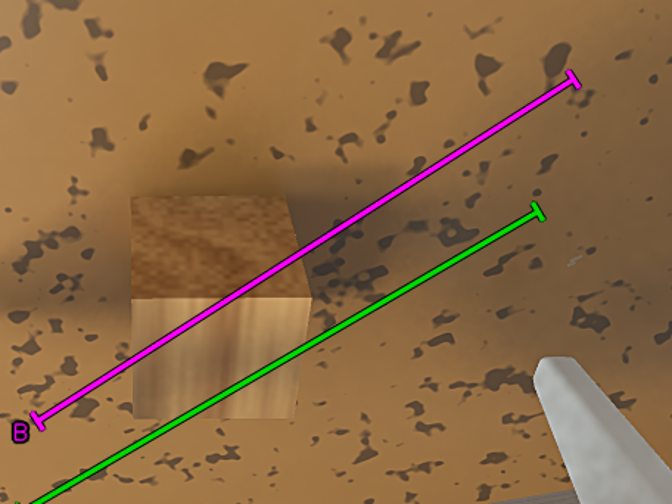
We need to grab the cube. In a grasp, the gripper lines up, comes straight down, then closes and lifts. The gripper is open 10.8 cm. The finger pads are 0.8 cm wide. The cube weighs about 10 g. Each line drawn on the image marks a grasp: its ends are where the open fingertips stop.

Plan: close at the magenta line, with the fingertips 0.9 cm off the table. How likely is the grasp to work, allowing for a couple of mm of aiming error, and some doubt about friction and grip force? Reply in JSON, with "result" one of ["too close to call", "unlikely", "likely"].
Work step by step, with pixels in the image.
Open fingertips: (37, 421) and (573, 79)
Way in: clear.
The fingers overlap it by 1.6 cm from their tips.
Width at the pads: 3.6 cm
Once gripped, the pads press on it about 5° from head-on.
Weight: about 10 g
Center of mass: (210, 304), 0.4 cm horizontally from the middle of where it's gripped
The pads can hold that.
Answer: {"result": "likely"}
